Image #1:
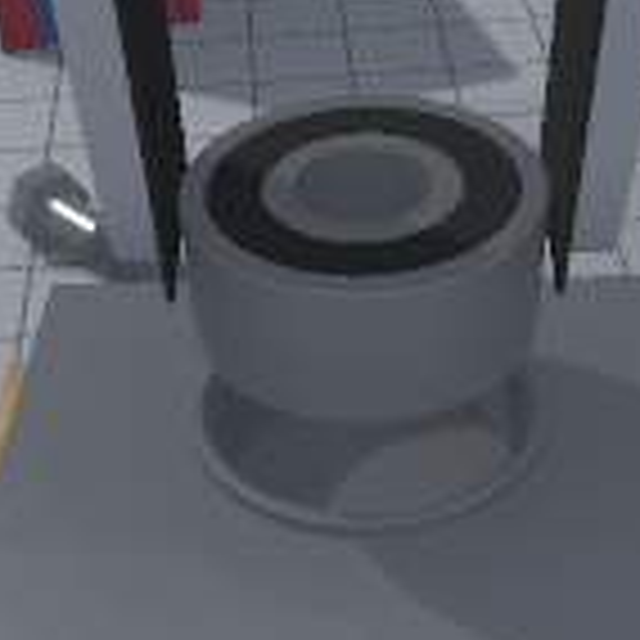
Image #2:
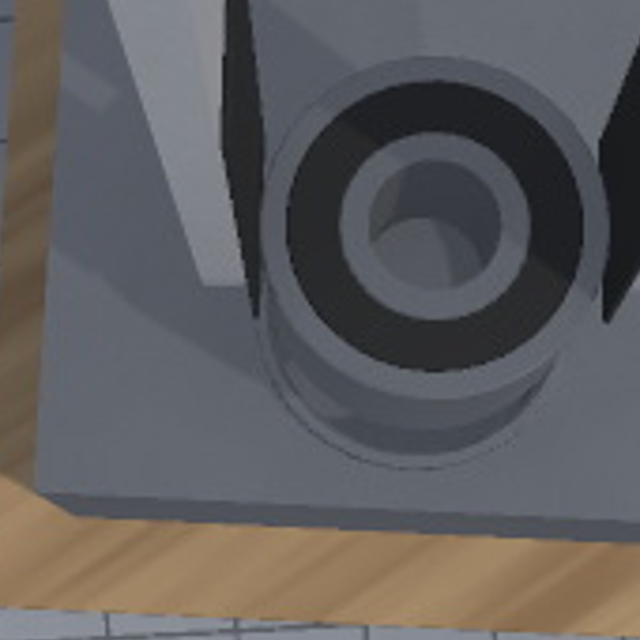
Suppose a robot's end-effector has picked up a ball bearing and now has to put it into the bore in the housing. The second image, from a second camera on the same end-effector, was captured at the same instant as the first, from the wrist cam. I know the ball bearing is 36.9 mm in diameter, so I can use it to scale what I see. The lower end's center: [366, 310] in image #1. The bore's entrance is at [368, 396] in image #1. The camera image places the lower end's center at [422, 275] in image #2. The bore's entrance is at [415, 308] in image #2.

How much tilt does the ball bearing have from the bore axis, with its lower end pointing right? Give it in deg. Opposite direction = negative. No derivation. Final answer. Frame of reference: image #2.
0
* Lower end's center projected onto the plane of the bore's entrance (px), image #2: [414, 308]
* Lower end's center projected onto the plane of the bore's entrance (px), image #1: [369, 396]
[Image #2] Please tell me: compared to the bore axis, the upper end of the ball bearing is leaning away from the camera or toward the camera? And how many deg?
0°
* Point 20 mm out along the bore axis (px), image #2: [430, 249]
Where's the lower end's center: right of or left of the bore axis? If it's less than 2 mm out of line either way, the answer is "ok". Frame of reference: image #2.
ok
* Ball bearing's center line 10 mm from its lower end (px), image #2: [430, 242]
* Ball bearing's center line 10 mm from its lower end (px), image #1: [364, 227]
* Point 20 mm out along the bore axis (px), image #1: [363, 243]
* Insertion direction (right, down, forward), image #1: [0.04, 0.66, 0.75]
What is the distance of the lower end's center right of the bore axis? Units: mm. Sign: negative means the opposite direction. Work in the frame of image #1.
0.1
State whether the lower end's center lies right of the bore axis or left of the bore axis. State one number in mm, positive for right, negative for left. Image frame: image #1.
0.1
